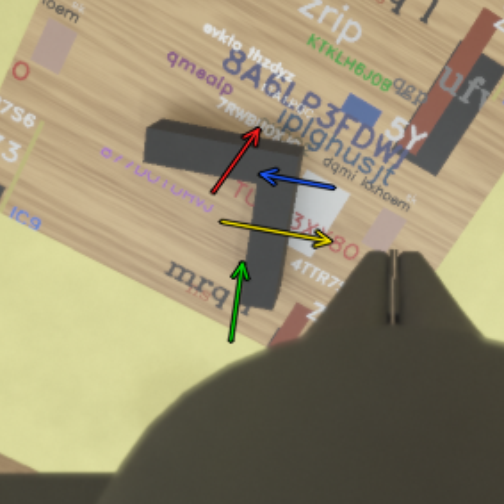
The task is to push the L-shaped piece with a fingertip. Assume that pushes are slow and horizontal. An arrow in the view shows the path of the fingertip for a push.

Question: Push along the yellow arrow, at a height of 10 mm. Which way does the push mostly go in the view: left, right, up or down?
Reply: right

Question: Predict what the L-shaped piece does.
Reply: It slides, and turns counterclockwise by about 30° (seen from above).
